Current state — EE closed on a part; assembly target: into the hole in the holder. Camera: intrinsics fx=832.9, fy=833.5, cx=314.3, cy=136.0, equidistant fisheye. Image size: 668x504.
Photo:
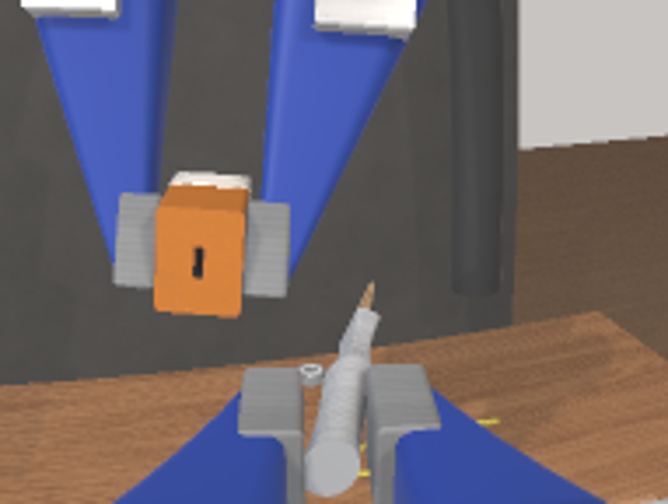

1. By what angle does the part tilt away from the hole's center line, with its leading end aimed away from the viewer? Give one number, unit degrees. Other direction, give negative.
-3
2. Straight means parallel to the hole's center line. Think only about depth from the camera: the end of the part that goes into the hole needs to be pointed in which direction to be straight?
Away from the camera
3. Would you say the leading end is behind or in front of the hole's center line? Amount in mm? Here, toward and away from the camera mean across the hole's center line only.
4.5 mm behind
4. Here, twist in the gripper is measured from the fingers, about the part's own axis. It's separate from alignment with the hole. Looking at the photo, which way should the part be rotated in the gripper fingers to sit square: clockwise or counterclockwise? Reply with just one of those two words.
counterclockwise
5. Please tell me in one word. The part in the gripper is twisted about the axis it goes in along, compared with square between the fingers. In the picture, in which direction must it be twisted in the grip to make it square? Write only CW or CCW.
CCW
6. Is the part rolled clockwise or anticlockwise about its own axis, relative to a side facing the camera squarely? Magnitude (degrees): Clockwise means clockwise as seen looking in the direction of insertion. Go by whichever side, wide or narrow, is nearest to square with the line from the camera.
Can't tell exactly from this view: probably between 33 degrees clockwise and 3 degrees clockwise. I'd look again from closer, or from another side.
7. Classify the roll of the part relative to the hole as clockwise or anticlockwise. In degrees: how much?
Unclear from this view: somewhere between 24 degrees clockwise and 5 degrees anticlockwise. I'd look again from closer, or from another side.
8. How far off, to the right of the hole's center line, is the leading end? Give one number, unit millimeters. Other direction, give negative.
28.9
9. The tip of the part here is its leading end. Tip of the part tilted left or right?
Right
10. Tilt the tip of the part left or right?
Left
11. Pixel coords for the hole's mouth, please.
[198, 262]
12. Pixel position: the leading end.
[367, 294]
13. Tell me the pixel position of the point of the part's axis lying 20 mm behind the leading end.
[355, 351]
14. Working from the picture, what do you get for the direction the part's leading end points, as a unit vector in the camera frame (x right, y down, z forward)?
[0.15, -0.25, 0.96]
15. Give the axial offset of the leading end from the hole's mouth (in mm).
0.5
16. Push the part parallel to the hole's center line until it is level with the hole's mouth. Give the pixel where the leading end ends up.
[366, 293]
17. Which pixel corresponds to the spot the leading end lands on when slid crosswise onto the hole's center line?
[198, 263]
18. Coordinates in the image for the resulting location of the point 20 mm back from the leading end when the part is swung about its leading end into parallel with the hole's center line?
[378, 346]
